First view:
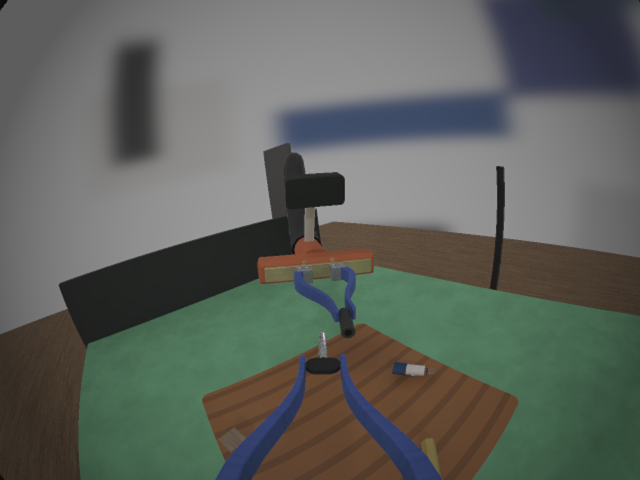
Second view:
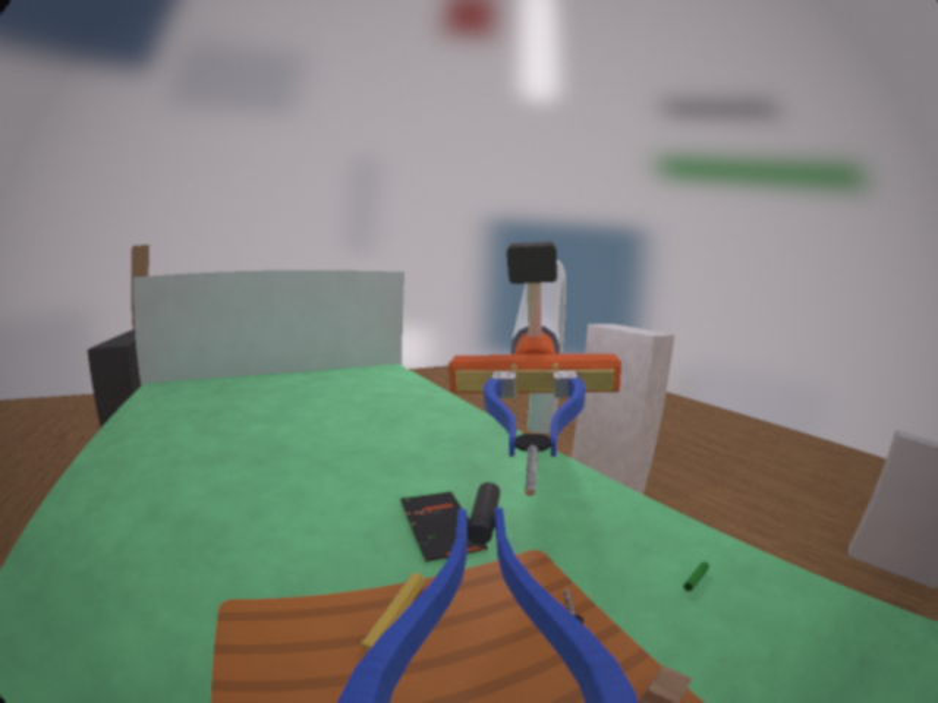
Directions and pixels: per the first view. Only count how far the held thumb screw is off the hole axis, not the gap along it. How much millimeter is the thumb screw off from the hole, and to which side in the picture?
17.7 mm to the left
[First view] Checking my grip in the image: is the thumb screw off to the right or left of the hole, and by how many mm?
Left, 17.7 mm
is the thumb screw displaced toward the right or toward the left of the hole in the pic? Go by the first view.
toward the left
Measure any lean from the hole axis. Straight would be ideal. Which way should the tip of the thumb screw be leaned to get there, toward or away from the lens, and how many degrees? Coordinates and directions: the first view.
Toward the lens, 7°
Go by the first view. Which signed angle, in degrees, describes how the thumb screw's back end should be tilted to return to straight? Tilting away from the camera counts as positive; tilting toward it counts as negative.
+7°
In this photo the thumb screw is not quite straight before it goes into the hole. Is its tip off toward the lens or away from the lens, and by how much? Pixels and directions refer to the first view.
Away from the lens, 7°
